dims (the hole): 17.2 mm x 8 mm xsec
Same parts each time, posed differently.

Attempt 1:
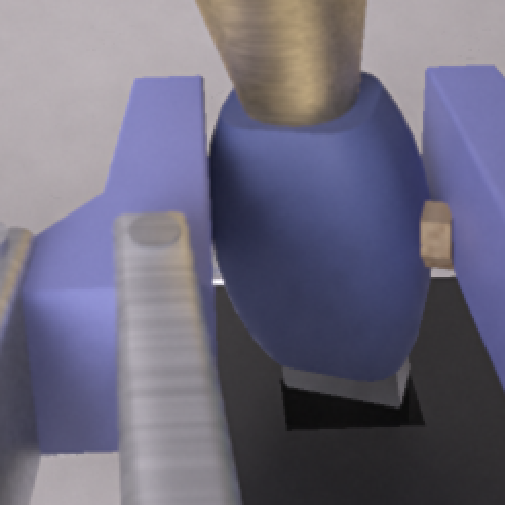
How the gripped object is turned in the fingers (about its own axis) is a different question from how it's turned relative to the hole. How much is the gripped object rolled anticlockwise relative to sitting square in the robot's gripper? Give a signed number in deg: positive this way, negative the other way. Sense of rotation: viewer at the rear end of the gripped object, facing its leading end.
-24
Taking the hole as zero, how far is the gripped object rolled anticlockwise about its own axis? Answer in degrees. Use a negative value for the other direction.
-24
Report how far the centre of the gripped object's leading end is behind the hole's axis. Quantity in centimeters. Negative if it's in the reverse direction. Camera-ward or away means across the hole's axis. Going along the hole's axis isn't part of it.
0.2

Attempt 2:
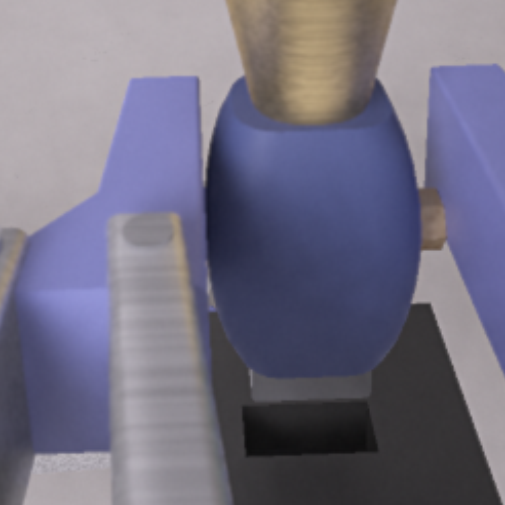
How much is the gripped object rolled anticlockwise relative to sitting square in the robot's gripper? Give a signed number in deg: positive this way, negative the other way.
0
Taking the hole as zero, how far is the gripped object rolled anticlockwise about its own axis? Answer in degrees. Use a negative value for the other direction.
0
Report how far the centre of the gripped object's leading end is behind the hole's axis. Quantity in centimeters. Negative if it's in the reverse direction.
0.0
